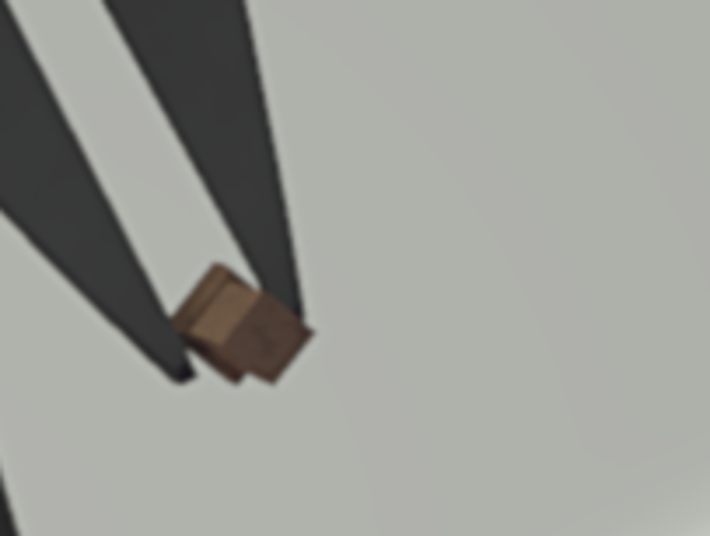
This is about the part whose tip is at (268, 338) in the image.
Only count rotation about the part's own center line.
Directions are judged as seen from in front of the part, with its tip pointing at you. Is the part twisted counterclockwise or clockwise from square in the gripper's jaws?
Counterclockwise
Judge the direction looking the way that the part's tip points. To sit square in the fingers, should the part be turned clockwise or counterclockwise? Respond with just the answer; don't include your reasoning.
Counterclockwise
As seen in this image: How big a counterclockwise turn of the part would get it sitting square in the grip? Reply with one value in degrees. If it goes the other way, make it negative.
-26
